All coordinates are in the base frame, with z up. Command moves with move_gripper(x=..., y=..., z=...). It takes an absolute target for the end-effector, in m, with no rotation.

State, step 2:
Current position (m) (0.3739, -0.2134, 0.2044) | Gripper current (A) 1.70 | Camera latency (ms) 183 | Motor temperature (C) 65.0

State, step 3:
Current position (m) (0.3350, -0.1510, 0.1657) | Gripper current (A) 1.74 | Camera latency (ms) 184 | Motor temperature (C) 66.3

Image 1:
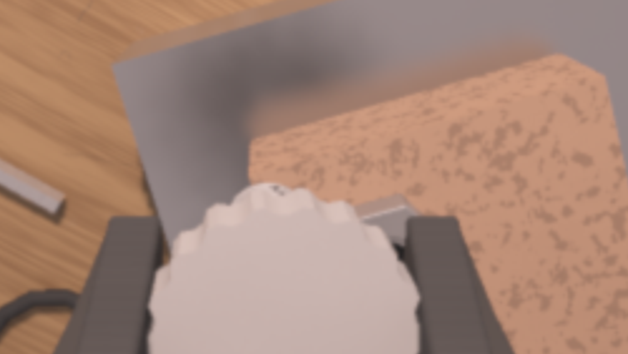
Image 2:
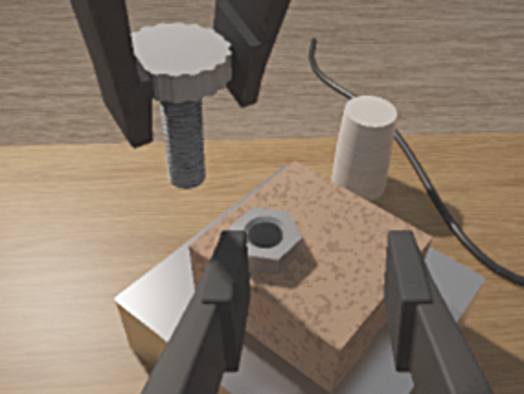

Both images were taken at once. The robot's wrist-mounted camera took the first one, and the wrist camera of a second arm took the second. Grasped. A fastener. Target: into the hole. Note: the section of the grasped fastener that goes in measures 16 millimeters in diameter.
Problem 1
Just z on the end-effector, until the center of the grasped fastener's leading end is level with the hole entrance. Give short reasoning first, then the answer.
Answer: Now at (0.3350, -0.1510, 0.1657)
Move by (0.0000, 0.0000, -0.0301)
x: 0.3350 + 0.0000 = 0.3350
y: -0.1510 + 0.0000 = -0.1510
z: 0.1657 - 0.0301 = 0.1356
Answer: move_gripper(x=0.3350, y=-0.1510, z=0.1356)
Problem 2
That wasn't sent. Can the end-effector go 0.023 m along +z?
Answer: move_gripper(x=0.3350, y=-0.1510, z=0.1887)
